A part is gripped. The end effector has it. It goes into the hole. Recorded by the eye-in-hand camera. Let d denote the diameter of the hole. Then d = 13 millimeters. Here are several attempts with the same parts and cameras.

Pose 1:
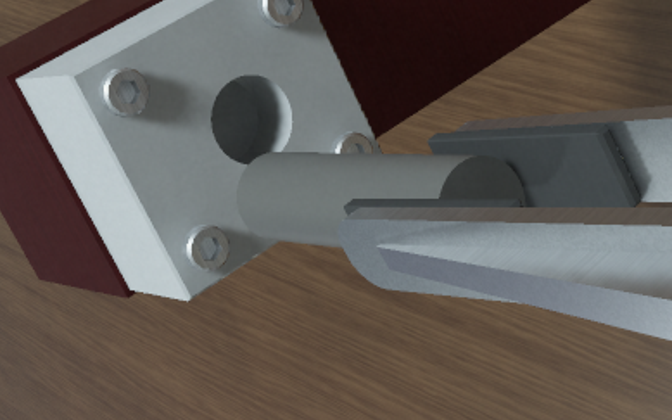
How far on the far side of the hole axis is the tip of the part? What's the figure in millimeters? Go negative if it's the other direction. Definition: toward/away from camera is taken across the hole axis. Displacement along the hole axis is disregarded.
-4.5
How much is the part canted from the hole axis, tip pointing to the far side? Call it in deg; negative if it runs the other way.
0
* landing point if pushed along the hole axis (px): (222, 192)

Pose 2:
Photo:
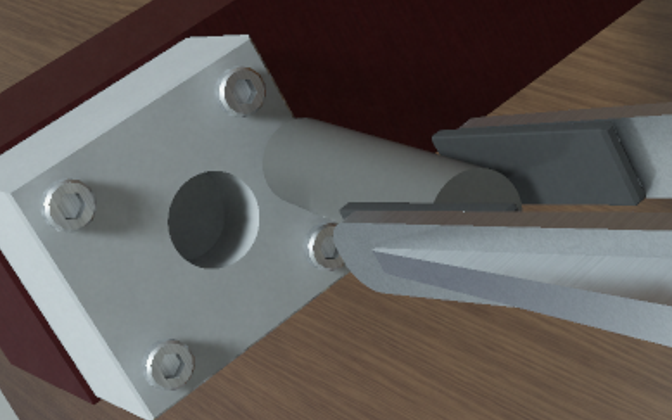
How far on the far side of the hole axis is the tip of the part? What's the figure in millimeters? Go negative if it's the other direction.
11.0
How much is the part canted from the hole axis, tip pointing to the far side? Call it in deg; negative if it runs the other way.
3
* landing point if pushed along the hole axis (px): (298, 160)

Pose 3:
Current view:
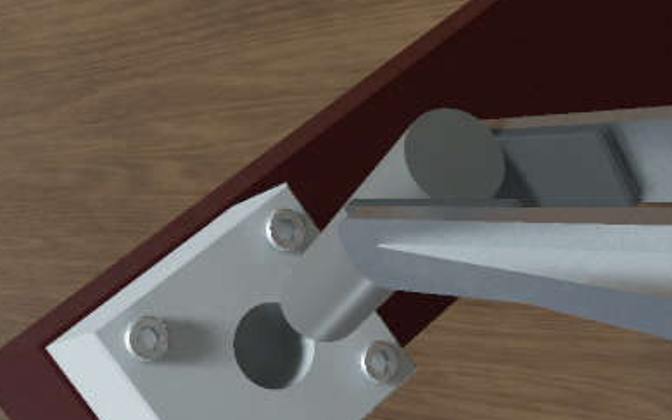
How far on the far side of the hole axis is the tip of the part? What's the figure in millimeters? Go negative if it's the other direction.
-2.8
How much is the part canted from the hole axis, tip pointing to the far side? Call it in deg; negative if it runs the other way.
4
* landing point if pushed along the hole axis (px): (249, 321)

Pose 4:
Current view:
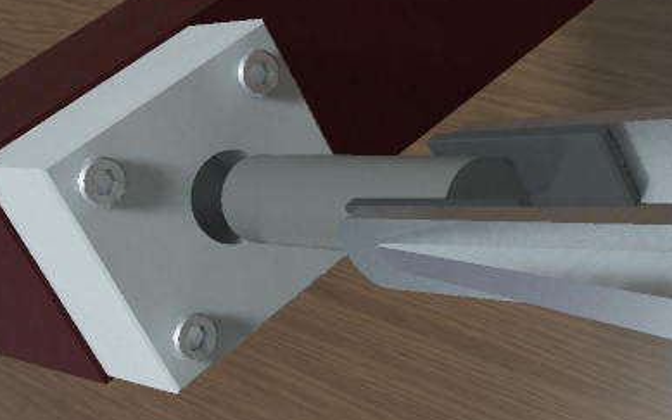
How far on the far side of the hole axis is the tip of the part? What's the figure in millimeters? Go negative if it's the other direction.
0.1
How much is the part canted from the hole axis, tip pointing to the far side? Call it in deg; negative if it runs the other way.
0
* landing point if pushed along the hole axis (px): (233, 196)

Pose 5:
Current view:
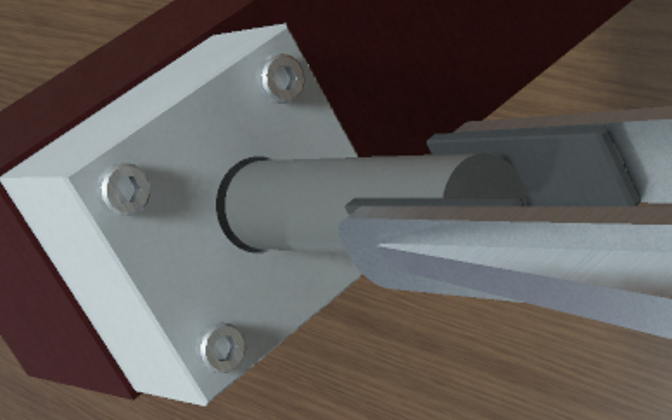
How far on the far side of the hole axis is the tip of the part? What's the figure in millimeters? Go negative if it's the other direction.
0.0
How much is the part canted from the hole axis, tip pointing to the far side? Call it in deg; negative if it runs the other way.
0
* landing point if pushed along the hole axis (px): (259, 204)

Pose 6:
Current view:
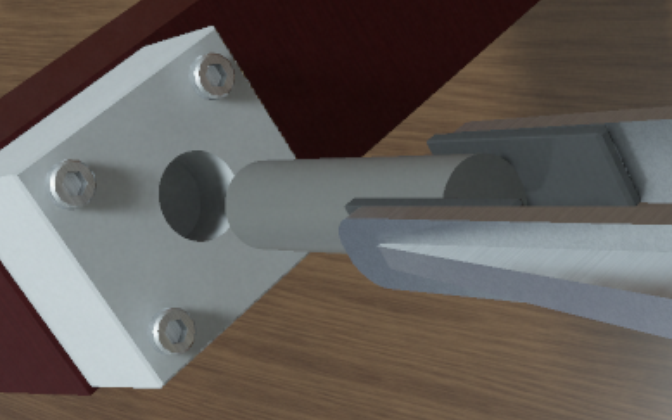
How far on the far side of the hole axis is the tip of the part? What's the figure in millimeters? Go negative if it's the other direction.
-0.6
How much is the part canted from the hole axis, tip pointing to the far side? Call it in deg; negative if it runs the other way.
3
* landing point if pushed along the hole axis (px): (198, 214)

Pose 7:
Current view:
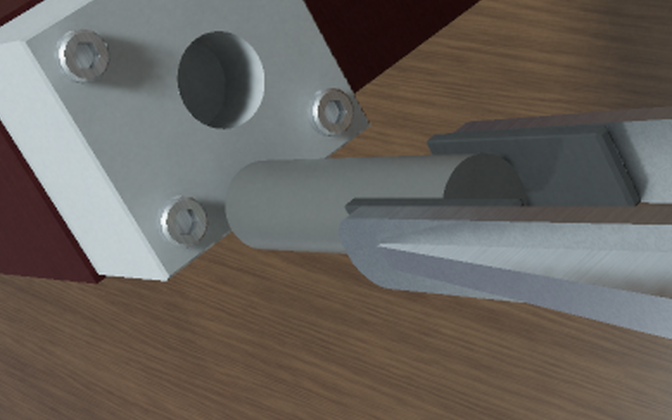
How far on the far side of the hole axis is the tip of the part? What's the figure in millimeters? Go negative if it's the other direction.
3.8
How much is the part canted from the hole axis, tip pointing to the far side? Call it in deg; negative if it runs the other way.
0
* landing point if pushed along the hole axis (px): (254, 204)

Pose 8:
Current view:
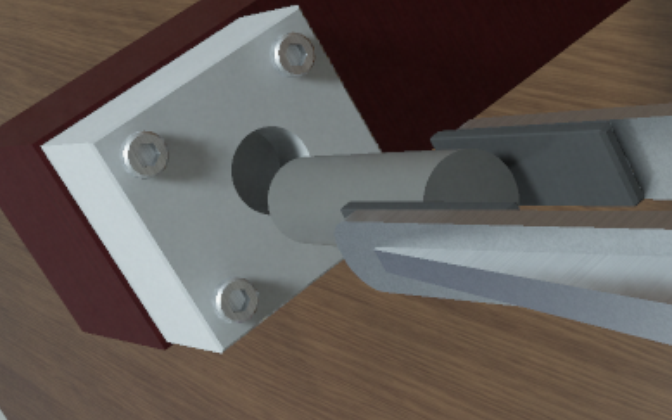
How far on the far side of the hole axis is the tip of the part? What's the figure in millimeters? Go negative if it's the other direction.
-3.3
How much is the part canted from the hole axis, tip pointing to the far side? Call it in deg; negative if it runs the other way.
5
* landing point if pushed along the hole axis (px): (252, 199)
